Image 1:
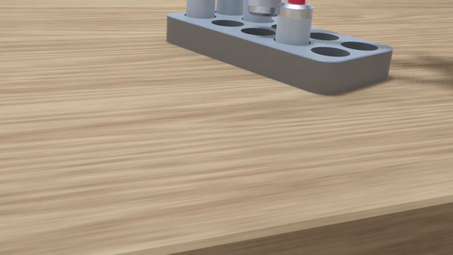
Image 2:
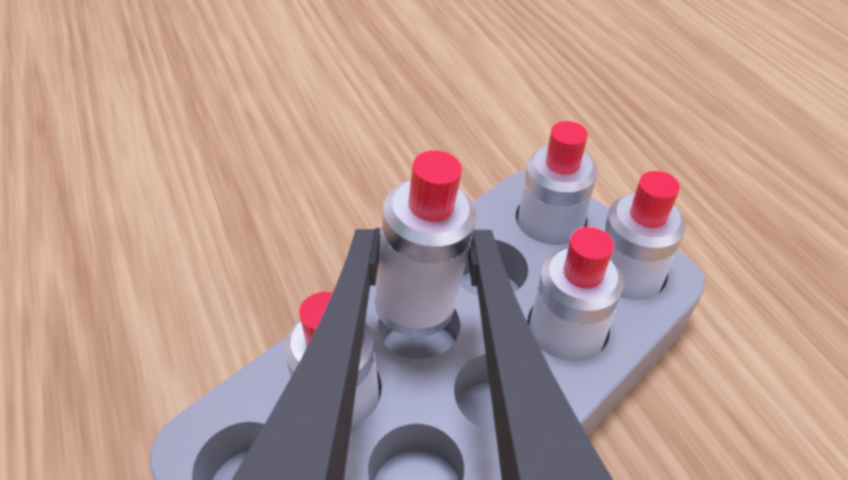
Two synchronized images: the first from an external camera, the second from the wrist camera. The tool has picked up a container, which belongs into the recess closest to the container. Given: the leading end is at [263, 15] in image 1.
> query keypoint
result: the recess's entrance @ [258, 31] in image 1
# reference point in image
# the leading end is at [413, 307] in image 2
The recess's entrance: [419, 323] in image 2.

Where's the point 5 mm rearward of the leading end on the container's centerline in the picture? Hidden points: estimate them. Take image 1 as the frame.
[264, 7]
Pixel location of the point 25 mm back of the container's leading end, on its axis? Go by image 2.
[423, 249]
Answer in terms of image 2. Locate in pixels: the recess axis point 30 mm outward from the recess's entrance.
[418, 257]
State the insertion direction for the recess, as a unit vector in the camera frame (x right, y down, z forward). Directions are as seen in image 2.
[-0.01, 0.66, 0.75]
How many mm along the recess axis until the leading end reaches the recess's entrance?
11.8 mm
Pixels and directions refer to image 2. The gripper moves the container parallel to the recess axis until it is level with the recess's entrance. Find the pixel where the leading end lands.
[414, 331]
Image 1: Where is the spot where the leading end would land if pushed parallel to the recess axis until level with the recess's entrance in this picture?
[262, 32]
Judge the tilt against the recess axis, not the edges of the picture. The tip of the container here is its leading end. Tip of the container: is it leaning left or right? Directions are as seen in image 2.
Left.
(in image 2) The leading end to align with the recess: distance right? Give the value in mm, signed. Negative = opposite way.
+1.5
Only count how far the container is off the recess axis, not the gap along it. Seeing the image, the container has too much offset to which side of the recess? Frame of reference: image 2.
The left
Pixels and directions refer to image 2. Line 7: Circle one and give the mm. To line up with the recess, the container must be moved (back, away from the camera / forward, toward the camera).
Back, away from the camera, 2.7 mm
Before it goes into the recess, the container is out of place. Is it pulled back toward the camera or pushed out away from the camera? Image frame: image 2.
Pulled back
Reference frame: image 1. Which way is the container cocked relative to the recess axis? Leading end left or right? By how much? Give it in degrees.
0°
